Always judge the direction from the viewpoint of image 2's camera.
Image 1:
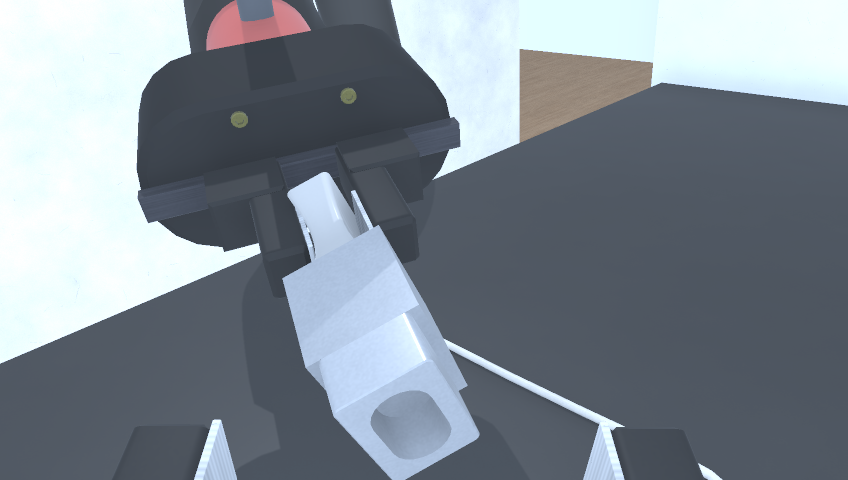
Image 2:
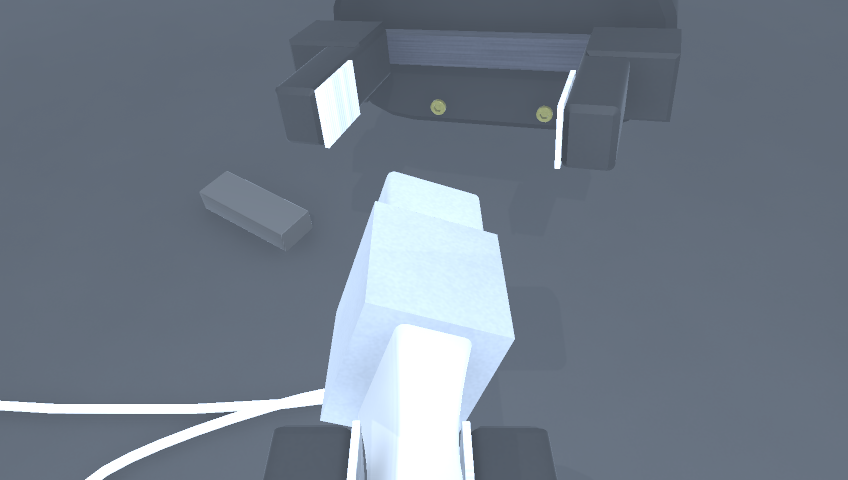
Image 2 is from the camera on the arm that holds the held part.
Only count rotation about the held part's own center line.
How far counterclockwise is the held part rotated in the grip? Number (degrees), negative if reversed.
-17.7

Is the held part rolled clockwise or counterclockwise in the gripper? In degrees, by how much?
Clockwise, 17.7°

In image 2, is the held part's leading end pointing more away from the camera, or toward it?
Away
